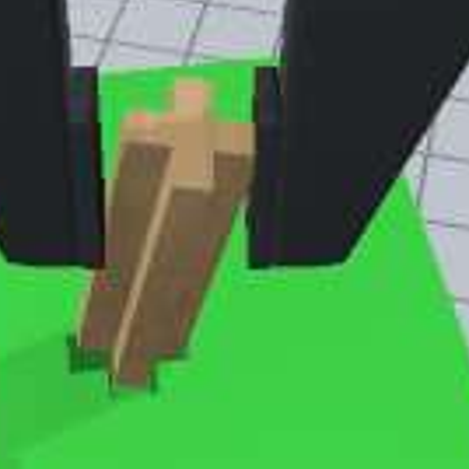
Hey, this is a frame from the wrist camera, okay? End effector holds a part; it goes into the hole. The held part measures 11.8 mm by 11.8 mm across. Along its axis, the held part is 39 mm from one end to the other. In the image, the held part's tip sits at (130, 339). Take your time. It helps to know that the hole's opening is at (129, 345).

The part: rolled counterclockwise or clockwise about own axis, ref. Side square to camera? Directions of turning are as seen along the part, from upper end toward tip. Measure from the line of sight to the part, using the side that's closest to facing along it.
counterclockwise
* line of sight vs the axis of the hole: 37°
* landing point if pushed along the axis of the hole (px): (130, 352)

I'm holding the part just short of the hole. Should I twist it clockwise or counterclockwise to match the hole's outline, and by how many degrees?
Counterclockwise, 9 degrees.

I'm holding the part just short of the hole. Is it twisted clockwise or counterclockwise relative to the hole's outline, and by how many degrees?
Clockwise, 9 degrees.

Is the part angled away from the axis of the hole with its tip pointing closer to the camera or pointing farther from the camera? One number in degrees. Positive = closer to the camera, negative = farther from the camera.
-10

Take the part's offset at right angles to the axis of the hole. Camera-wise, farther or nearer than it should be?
Nearer

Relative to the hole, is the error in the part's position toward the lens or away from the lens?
Toward the lens

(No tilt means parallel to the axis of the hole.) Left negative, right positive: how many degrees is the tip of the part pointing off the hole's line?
-9°

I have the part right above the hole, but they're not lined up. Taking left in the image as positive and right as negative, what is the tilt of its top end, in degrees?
-9°
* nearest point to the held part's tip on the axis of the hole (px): (129, 332)
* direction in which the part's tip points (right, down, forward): [-0.17, 0.49, 0.85]
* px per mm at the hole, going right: 8.8
